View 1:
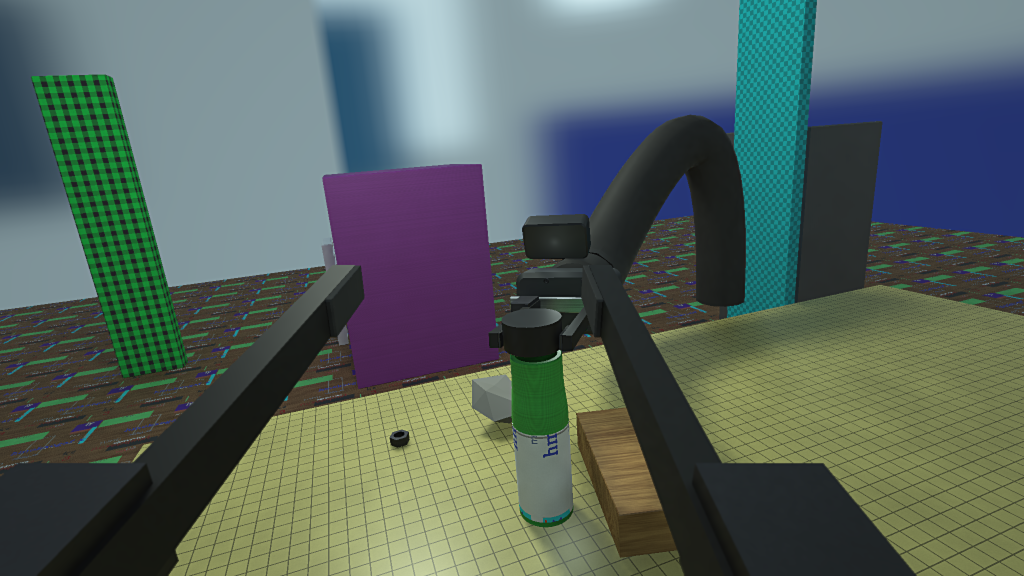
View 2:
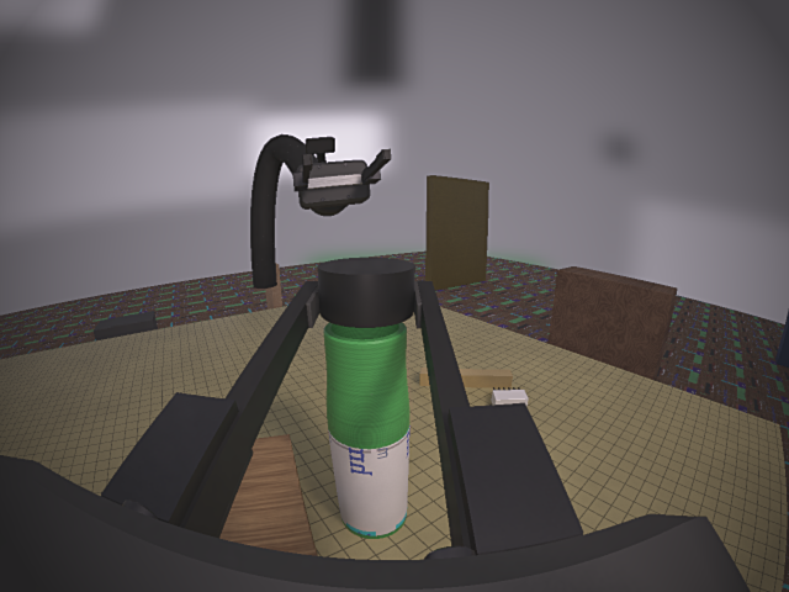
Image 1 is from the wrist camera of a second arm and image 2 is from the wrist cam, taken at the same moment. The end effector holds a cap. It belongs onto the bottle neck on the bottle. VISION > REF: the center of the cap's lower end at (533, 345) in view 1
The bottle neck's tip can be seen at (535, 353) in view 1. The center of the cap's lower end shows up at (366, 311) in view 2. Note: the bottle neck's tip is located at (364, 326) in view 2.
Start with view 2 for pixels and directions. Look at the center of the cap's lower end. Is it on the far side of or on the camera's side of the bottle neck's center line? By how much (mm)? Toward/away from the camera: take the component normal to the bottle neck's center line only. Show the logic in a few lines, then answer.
View 2: lower end at (366, 311), bottle neck at (364, 326)
View 1: lower end at (533, 345), bottle neck at (535, 353)
Let g be the gap along the axis, d the offset away from view 2's camera, and s the offset to the right in view 2
s ≈ 1.0 mm
In view 2 it looks 6.3 mm out along the axis: 0.94 g + 0.35 d = 6.3
In view 1 it looks 5.3 mm out along the axis: 0.92 g - 0.38 d + 0.07 s = 5.3
Solving: g = 6.2 mm, d = 1.3 mm
Final answer: 1.3 mm to the far side

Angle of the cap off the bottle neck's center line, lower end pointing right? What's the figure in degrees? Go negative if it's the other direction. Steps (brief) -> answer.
Lower end at (366, 311)
20 mm back along its center line: (366, 265)
If it were straight, that would be at (365, 265)
The difference has a component of 0.5 px right
At about 2.41 px/mm, that's 0.5 / 2.41 = 0.2 mm
Its top leans asin(0.2 / 20) = 1° that way, so its lower end points left
Final answer: -1

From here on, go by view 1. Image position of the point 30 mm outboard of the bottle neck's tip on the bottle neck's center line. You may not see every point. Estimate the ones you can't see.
(533, 311)

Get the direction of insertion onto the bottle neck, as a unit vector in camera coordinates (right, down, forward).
[0.08, 0.96, 0.26]

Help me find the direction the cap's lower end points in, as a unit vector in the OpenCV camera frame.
[0.08, 0.96, 0.26]

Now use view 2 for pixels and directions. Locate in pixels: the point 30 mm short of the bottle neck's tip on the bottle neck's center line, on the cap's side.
(363, 257)

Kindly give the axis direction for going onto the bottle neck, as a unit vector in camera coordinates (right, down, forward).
[0.00, 0.97, 0.26]

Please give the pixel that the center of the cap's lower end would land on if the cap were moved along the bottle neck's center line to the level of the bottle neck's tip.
(367, 325)

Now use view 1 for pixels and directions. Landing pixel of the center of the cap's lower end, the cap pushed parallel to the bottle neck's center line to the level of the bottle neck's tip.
(534, 354)
